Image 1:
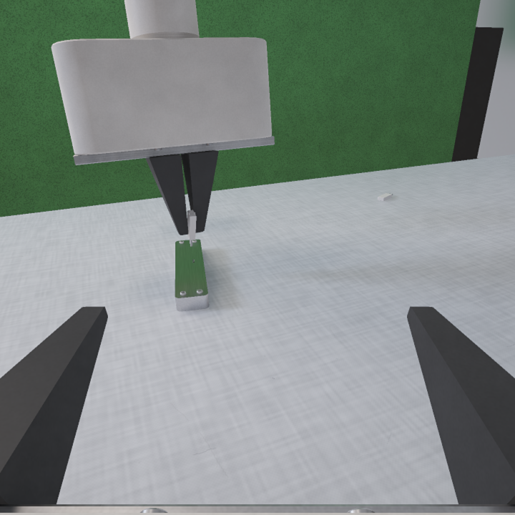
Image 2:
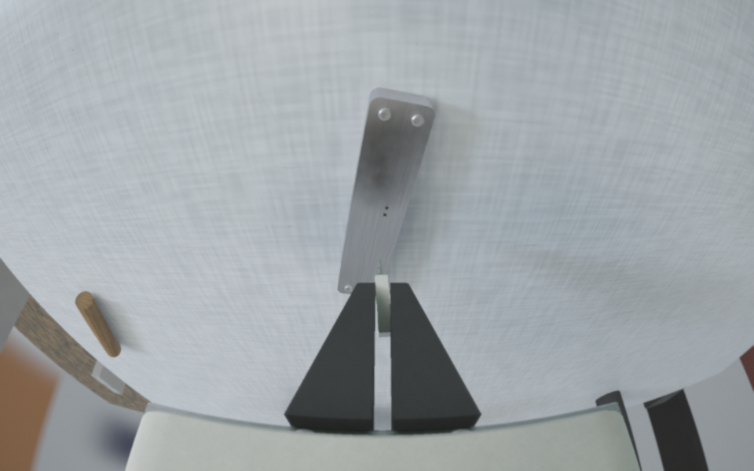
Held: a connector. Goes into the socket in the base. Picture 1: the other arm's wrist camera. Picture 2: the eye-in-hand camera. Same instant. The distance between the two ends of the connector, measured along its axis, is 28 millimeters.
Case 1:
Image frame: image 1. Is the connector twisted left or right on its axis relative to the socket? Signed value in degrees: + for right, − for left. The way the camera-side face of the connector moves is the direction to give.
11
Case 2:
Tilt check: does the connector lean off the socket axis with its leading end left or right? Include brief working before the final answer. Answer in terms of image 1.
Leading end at x=190, y=244
20 mm back along its center line: x=191, y=222
If it were straight, that would be at x=188, y=219
The difference has a component of 2.8 px right
At about 1.4 px/mm, that's 2.8 / 1.4 = 2.0 mm
Its back end leans asin(2.0 / 20) = 6° that way, so its leading end points left
=> left
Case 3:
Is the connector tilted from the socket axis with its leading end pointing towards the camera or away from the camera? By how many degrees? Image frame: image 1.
away, 16°
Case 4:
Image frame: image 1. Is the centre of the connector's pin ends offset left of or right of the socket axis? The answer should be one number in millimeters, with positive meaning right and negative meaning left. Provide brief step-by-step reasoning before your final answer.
Leading end at x=190, y=244, socket at x=193, y=261
Gap along the axis ≈ 18.4 mm
Pushed straight in, it lands at x=192, y=266
Its miss has a component of 1.0 px left
Scale that way ≈ 1.3 px/mm
Offset = 1.0 / 1.3 = 0.8 mm
=> -0.8
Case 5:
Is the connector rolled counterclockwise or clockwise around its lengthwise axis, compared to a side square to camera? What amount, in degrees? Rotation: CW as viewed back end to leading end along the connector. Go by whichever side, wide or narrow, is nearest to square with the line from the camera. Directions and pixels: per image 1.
Can't tell exactly from this view: somewhere between 34° clockwise and 41° counterclockwise. I'd look again from closer, or from another side.
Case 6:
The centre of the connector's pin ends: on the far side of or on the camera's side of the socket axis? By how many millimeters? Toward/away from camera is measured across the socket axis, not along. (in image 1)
camera's side, 9.6 mm
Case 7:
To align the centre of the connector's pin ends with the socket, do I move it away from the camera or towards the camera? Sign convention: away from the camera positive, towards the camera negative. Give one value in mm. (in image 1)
9.6
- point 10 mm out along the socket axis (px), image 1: x=192, y=249
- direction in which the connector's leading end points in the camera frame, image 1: [-0.13, 0.76, 0.63]
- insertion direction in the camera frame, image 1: [0.02, 0.91, 0.42]
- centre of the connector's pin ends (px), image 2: x=380, y=261
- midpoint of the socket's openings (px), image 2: x=386, y=211
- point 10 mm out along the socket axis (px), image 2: x=386, y=228
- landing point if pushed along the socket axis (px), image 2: x=379, y=229
